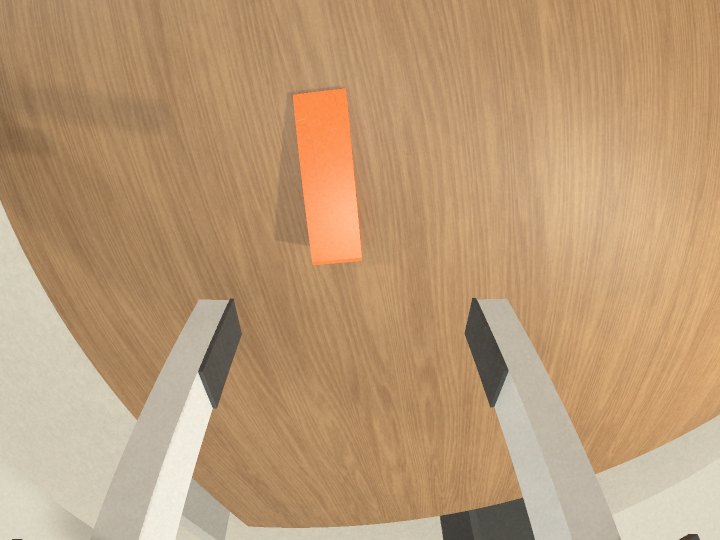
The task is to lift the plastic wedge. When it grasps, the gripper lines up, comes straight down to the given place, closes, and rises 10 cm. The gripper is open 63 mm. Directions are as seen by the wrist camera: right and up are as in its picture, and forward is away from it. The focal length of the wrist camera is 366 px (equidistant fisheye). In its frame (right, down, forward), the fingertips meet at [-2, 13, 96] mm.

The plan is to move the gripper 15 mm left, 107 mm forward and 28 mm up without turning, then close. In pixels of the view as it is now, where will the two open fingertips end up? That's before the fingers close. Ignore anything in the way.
[274, 243] and [386, 243]

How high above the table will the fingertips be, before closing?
9 mm

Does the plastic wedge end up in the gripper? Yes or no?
Yes

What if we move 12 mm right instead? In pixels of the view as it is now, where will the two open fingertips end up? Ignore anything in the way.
[280, 317] and [507, 314]

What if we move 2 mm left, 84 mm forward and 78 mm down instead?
[294, 439] and [411, 439]

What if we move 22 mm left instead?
[170, 314] and [390, 317]

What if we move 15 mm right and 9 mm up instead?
[290, 282] and [517, 281]

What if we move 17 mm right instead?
[298, 317] and [523, 314]

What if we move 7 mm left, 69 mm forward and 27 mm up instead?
[272, 238] and [409, 237]

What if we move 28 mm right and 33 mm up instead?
[341, 192] and [554, 200]

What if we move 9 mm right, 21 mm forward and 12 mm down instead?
[287, 345] and [475, 342]
